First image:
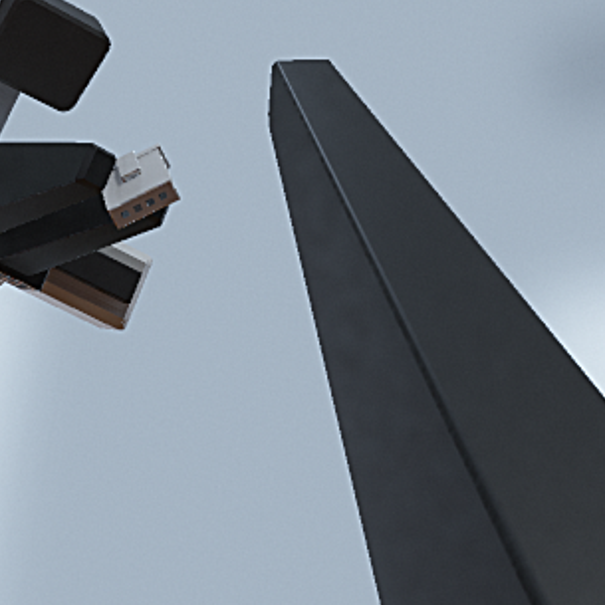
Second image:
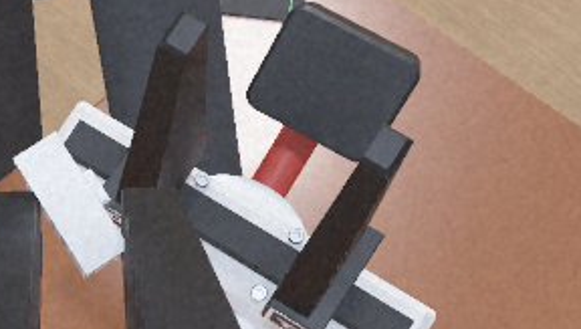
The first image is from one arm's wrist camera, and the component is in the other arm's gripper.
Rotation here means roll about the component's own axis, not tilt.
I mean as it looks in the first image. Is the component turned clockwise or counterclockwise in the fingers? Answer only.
Clockwise

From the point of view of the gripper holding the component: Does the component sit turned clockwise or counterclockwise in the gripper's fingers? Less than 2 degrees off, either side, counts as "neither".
Counterclockwise

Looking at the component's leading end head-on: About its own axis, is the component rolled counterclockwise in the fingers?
No
